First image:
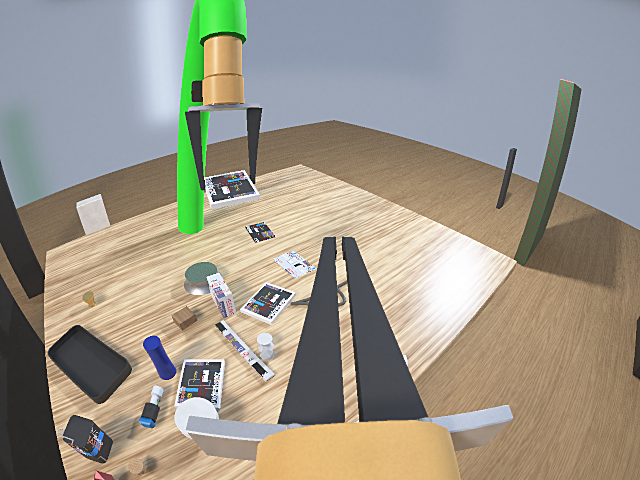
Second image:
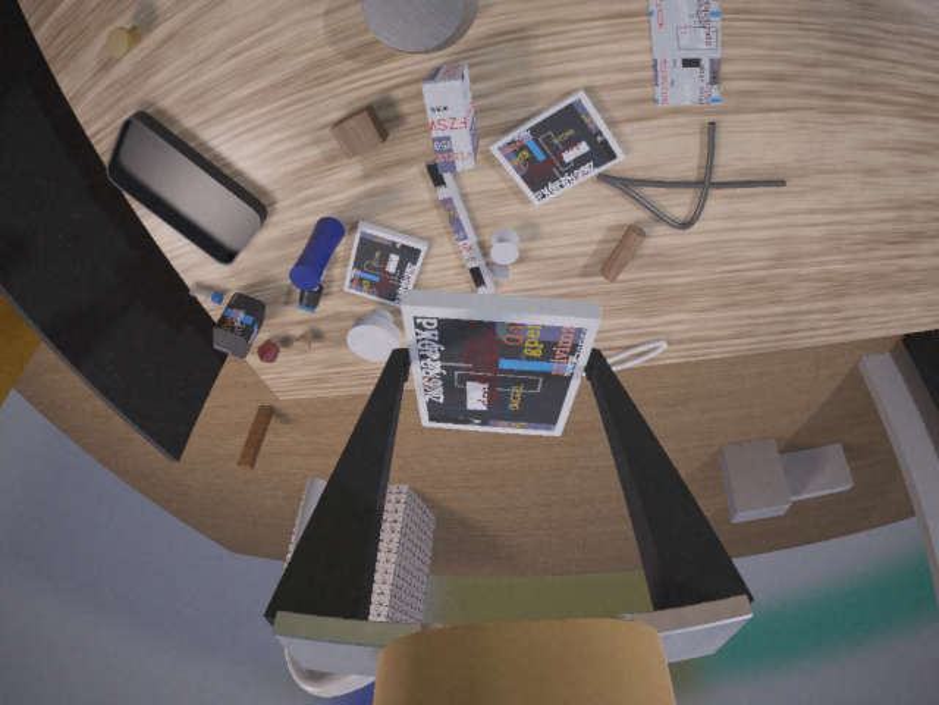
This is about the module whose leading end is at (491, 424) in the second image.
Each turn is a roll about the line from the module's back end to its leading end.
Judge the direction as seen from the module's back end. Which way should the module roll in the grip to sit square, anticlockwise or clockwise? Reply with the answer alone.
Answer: Anticlockwise
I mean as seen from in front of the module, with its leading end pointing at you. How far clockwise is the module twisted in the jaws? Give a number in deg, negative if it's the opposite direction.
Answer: -5
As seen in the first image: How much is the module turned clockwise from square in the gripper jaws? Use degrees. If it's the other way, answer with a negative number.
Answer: -5
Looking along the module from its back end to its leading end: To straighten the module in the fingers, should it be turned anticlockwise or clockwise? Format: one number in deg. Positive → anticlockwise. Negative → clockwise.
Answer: 5
